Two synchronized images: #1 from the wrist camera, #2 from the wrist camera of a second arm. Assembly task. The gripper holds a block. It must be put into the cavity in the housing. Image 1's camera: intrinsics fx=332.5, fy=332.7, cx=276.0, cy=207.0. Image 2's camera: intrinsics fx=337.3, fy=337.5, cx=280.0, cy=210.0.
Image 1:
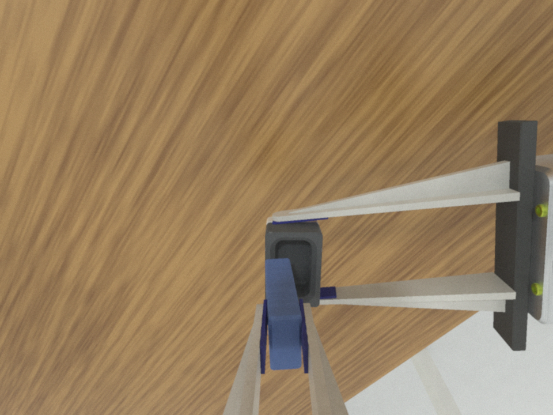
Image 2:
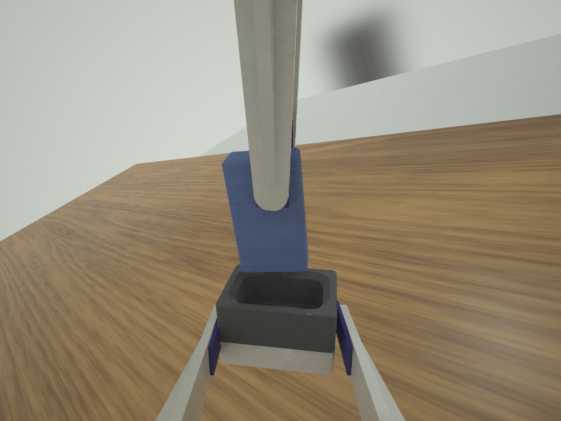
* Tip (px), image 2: [276, 264]
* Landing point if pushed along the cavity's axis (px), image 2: [276, 274]
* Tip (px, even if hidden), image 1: [277, 280]
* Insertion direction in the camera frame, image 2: [0.02, 0.93, 0.37]
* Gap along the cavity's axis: 3.9 mm
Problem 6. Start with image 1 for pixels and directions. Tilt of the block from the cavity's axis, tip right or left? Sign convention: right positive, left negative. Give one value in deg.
-4
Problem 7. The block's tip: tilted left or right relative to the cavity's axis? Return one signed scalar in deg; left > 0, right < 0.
4
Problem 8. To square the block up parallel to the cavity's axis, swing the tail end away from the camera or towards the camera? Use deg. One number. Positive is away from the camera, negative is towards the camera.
-5
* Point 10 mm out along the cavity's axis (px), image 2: [279, 259]
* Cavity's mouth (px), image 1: [293, 271]
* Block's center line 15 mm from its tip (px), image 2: [270, 226]
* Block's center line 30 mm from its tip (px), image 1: [283, 326]
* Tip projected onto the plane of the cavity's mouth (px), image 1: [277, 276]
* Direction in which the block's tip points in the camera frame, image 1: [-0.06, -0.34, 0.94]
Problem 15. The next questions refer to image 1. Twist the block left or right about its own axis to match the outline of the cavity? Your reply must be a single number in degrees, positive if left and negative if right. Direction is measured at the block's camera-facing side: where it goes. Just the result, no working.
-2
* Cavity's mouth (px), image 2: [280, 286]
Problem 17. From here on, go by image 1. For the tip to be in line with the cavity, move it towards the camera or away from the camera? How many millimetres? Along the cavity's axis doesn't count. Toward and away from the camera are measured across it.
Towards, 2.1 mm
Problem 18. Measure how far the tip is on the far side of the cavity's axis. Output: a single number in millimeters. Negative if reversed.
2.1
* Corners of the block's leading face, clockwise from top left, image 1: [266, 260], [287, 259], [287, 299], [268, 300]
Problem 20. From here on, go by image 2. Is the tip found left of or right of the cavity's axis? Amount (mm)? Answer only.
Left, 1.3 mm
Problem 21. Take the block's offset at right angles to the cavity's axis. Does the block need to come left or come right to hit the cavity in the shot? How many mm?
Right, 1.3 mm
